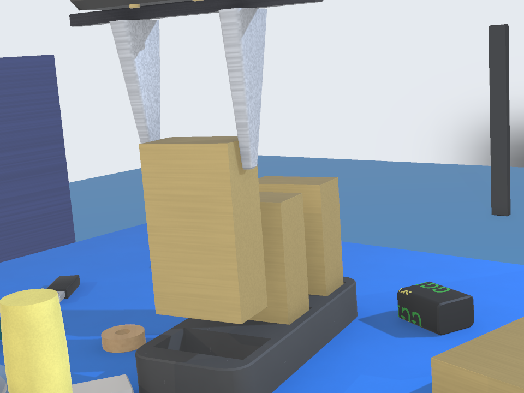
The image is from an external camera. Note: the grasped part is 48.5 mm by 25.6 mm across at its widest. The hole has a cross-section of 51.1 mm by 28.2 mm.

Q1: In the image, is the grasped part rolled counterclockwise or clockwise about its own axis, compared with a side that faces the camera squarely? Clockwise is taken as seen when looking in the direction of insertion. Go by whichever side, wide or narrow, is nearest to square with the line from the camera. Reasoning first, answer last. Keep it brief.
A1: Across its lower end, its midline runs from (170, 305) to (255, 315)
Square to the camera, that would run from (161, 315) to (260, 305)
So it's rolled about 33° clockwise
=> clockwise
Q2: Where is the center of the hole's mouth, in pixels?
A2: (212, 342)
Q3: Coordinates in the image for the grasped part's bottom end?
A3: (211, 310)
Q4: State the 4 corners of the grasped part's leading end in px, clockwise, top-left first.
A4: (155, 314), (184, 298), (267, 306), (241, 324)
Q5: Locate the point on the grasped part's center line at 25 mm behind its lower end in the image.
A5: (207, 261)
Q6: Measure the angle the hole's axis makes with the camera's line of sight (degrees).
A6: 69 degrees
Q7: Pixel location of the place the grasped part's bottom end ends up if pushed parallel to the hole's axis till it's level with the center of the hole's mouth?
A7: (214, 342)
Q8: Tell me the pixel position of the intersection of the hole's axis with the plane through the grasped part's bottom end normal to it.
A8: (209, 310)
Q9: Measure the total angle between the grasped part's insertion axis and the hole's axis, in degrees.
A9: 0 degrees
